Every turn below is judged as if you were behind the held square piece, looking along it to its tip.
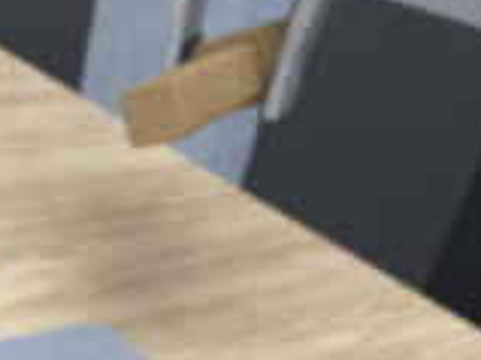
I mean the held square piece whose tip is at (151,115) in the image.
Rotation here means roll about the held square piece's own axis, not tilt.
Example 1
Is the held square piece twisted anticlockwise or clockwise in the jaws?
Clockwise
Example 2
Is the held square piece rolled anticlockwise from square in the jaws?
No
